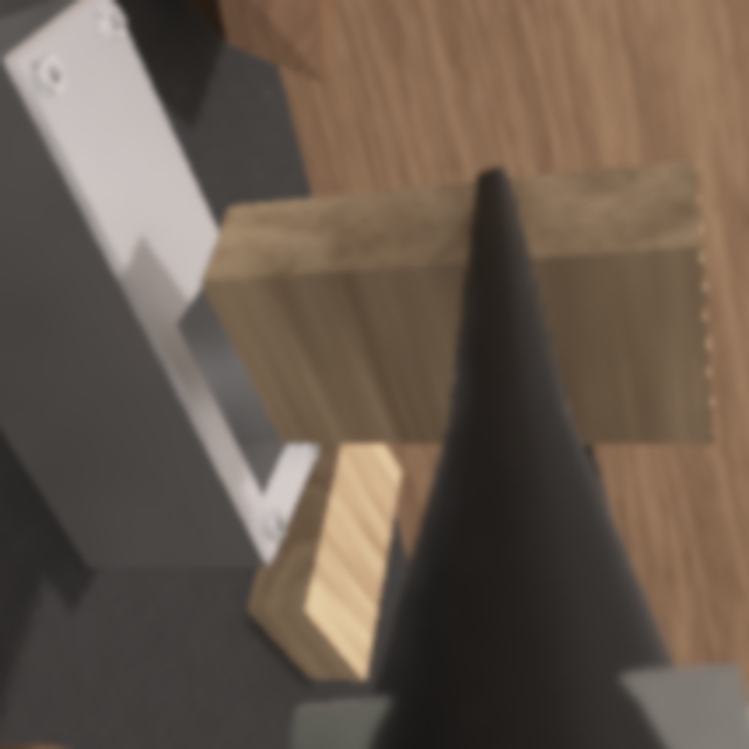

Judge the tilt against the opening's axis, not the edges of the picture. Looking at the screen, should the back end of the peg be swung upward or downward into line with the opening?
upward
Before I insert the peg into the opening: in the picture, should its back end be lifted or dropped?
Lifted
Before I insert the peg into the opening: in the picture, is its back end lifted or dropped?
Dropped
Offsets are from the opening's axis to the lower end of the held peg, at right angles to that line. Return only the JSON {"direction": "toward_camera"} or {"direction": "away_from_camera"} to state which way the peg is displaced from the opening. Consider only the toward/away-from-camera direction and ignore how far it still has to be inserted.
{"direction": "toward_camera"}
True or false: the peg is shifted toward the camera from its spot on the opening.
True
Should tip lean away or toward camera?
away
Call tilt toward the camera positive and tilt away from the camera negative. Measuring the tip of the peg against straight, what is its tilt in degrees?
+5°
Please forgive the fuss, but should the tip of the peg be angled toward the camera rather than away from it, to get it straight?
No
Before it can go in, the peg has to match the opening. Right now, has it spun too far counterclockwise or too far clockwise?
counterclockwise
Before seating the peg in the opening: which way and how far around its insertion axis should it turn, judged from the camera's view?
clockwise 11°
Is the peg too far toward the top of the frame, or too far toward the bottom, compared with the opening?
Too far toward the top
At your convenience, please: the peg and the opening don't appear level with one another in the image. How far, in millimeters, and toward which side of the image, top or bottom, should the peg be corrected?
Toward the bottom, 9 mm
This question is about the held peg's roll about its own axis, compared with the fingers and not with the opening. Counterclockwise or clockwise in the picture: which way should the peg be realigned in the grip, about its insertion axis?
clockwise
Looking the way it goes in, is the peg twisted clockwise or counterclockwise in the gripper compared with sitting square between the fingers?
It's twisted counterclockwise in the gripper.
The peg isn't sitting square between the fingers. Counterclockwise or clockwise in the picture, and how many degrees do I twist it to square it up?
Clockwise, 3°
